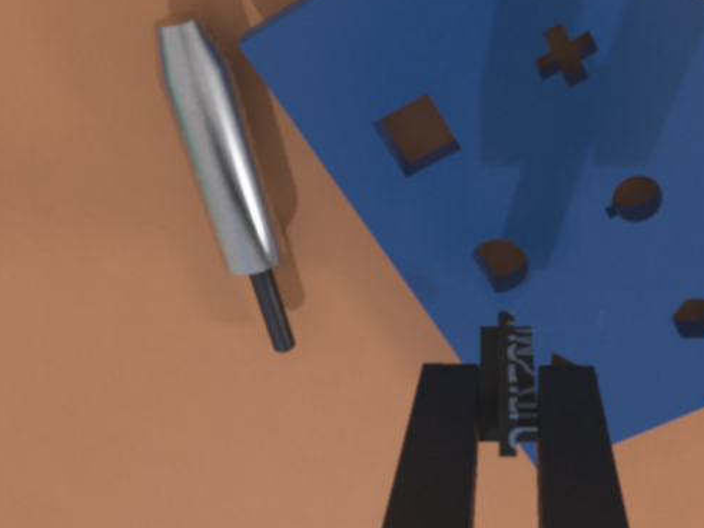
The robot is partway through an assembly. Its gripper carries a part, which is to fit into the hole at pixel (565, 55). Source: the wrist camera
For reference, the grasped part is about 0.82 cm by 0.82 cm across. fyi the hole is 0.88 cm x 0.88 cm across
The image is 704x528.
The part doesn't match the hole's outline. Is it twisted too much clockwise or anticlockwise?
clockwise

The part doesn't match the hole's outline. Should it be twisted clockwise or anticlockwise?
anticlockwise

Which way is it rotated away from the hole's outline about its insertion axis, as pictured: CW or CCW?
CW

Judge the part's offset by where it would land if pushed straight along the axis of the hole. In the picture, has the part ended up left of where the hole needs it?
Yes

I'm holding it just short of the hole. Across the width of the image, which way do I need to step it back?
To the right.

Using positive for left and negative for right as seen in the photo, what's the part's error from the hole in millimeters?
+12 mm

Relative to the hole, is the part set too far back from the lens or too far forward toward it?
Too far back from the lens, 41 mm.

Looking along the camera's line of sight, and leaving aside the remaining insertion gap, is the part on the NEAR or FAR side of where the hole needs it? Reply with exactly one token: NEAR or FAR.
FAR
